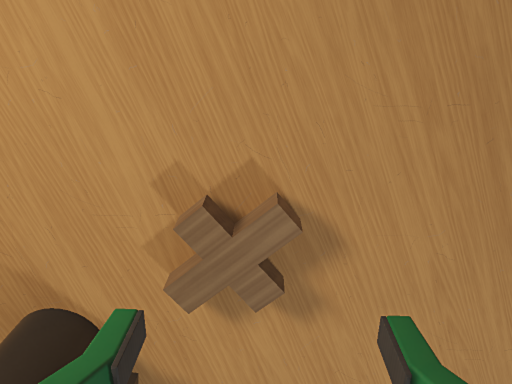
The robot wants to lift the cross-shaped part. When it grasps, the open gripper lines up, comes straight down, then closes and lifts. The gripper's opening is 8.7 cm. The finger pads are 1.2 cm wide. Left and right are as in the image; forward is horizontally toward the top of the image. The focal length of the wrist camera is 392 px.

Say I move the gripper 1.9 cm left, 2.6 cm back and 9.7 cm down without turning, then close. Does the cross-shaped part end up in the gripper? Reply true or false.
true

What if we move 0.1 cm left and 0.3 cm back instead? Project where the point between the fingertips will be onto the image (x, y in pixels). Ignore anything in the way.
(259, 332)

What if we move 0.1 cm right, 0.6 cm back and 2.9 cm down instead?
(264, 293)

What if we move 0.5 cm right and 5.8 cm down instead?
(272, 250)
